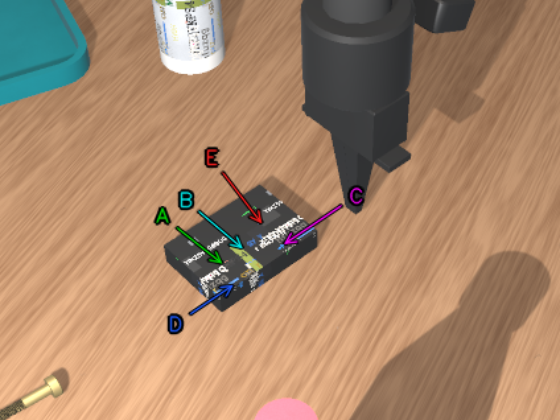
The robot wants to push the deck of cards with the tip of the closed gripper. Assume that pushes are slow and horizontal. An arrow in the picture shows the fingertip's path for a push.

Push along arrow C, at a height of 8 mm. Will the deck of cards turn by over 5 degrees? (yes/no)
yes
